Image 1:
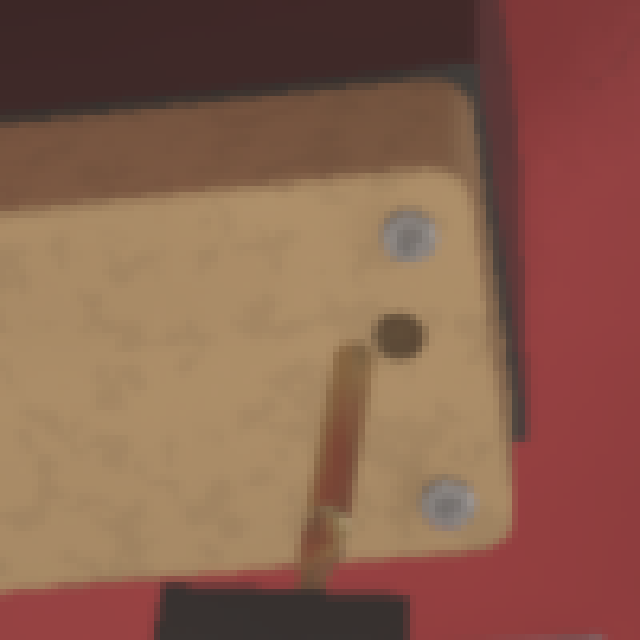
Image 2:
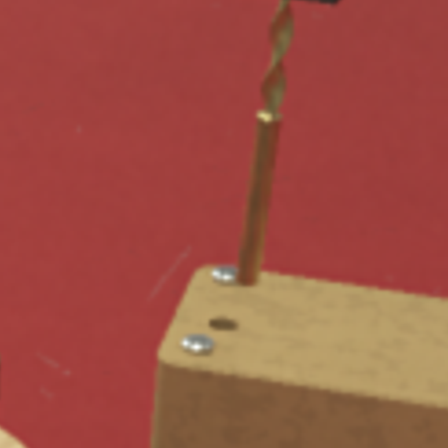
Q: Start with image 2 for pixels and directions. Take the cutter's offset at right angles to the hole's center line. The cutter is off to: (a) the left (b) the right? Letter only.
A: b
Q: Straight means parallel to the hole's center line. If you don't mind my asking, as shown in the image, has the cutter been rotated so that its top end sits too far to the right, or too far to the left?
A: Its top end sits 2.1° too far to the right.
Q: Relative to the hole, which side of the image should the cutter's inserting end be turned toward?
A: Right
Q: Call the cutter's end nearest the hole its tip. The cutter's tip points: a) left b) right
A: a
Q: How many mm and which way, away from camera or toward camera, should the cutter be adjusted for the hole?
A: 2.9 mm away from the camera.
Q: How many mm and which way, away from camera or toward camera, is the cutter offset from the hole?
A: 2.9 mm toward the camera.
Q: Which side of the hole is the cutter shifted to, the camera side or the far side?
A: The camera side, 2.9 mm.
